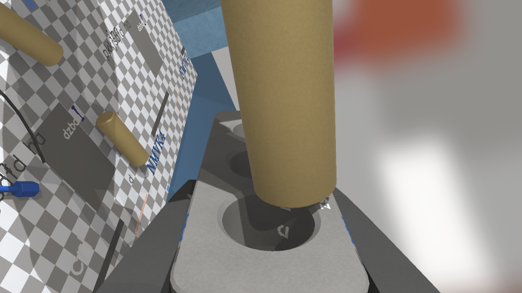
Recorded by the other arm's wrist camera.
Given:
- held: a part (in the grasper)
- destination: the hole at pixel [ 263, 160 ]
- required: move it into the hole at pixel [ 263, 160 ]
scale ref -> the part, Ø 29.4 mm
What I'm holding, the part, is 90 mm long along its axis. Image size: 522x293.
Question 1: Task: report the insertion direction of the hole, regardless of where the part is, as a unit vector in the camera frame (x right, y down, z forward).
[-0.02, 0.90, 0.44]
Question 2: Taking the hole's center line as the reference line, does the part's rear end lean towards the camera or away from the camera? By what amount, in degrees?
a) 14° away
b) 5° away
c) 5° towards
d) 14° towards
c
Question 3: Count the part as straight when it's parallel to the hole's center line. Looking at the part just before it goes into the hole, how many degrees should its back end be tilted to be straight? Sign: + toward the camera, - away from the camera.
-5°
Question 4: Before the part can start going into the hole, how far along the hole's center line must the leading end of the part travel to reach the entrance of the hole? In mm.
2.7 mm
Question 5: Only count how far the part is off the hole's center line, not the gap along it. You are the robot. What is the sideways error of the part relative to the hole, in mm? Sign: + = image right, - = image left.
+12.9 mm
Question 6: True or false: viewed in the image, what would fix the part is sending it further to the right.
False
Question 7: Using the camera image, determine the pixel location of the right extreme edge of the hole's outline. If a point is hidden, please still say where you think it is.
[298, 162]
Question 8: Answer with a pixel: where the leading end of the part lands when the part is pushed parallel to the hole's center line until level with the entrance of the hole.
[294, 191]
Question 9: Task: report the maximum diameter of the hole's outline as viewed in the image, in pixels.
70
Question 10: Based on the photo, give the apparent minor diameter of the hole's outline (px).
32
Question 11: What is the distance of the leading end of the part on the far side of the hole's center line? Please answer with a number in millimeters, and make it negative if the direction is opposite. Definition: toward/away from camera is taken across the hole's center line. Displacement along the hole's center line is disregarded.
-23.3
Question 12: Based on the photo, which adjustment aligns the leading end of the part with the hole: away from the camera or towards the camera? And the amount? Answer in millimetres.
23.3 mm away
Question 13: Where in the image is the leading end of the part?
[294, 185]
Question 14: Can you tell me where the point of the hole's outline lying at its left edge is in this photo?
[229, 157]
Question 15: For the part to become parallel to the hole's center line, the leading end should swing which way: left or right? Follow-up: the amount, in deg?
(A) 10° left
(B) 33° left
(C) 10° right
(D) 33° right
A
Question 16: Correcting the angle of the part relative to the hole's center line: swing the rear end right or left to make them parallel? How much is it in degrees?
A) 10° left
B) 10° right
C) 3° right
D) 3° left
B
